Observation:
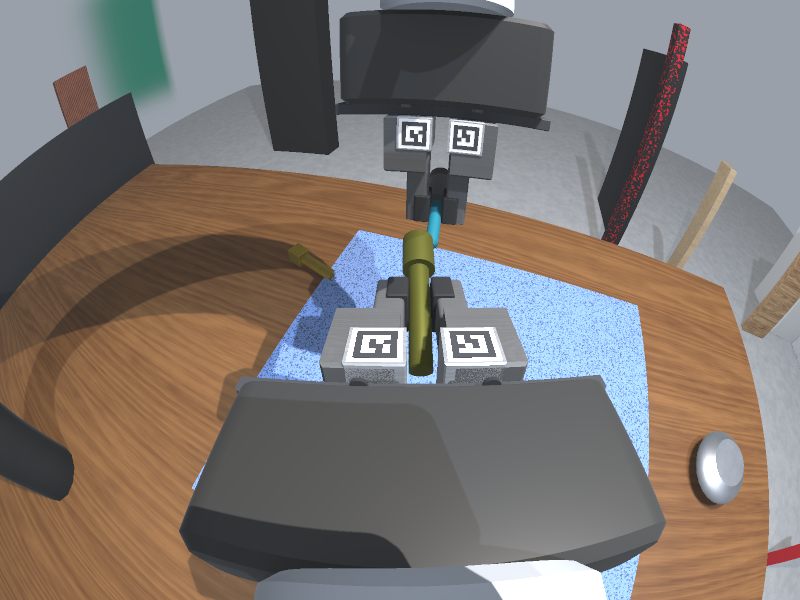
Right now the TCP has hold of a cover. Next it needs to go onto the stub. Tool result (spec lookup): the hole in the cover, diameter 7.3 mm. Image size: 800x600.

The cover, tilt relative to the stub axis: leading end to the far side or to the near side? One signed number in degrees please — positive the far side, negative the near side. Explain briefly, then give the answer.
Leading end at (417, 240)
50 mm back along its center line: (420, 327)
If it were straight, that would be at (401, 325)
The difference has a component of 0.0 px to the far side
At about 1.42 px/mm, that's 0.0 / 1.42 = 0.0 mm
Its back end leans asin(0.0 / 50) = 0° that way
=> 0
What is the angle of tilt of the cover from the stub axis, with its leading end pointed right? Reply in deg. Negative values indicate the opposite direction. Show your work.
Leading end at (417, 240)
50 mm back along its center line: (420, 327)
If it were straight, that would be at (401, 325)
The difference has a component of 18.6 px right
At about 2.56 px/mm, that's 18.6 / 2.56 = 7.3 mm
Its back end leans asin(7.3 / 50) = 8° that way, so its leading end points left
=> -8
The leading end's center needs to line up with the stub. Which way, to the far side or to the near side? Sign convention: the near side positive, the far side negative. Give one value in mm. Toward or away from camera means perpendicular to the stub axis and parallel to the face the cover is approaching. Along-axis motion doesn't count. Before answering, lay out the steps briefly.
Leading end at (417, 240), stub at (430, 246)
Gap along the axis ≈ 2.2 mm
Pushed straight on, it lands at (418, 237)
Its miss has a component of 6.2 px to the near side
Scale that way ≈ 1.5 px/mm
Offset = 6.2 / 1.5 = 4.1 mm
=> -4.1
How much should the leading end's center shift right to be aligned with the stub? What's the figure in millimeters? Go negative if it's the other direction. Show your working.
Leading end at (417, 240), stub at (430, 246)
Gap along the axis ≈ 2.2 mm
Pushed straight on, it lands at (418, 237)
Its miss has a component of 13.8 px left
Scale that way ≈ 2.02 px/mm
Offset = 13.8 / 2.02 = 6.8 mm
=> 6.8
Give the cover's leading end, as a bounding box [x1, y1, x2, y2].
[402, 229, 432, 251]
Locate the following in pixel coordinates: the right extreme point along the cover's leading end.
(432, 241)
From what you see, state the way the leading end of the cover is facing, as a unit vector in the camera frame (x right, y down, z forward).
[0.02, -0.79, 0.61]
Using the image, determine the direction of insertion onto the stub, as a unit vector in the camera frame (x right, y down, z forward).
[0.16, -0.78, 0.61]
